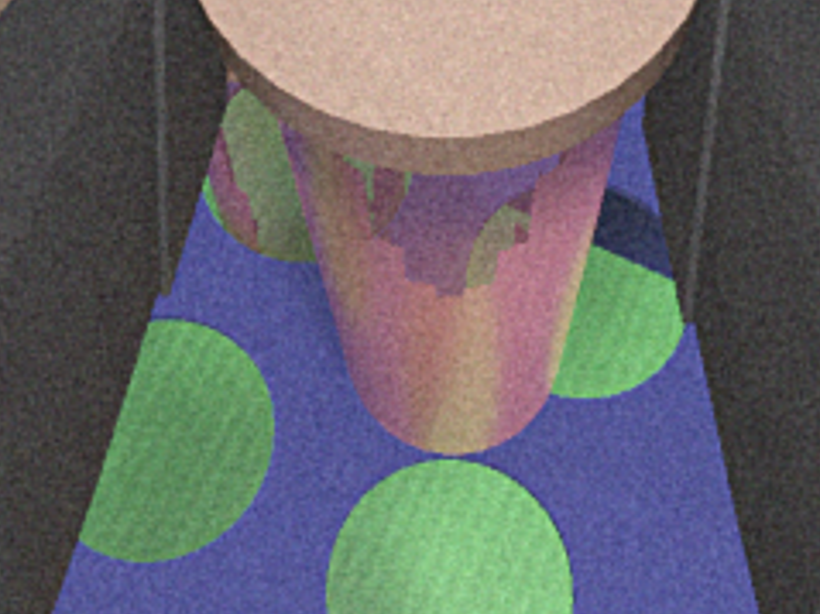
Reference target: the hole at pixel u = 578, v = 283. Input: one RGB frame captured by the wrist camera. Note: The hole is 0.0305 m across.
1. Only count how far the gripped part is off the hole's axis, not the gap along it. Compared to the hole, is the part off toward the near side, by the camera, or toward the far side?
Toward the near side, 13.0 mm.
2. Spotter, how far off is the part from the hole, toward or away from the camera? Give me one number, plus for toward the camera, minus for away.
+13.0 mm
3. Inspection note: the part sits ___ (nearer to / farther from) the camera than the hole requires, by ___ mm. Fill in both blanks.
Nearer to, 13.0 mm
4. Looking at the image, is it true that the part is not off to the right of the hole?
Yes
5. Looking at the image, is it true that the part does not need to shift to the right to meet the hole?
No
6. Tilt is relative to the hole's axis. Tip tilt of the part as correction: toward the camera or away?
As correction, the tip should be tilted 3° toward the camera.
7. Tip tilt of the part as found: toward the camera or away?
As found, the tip is tilted 3° away from the camera.
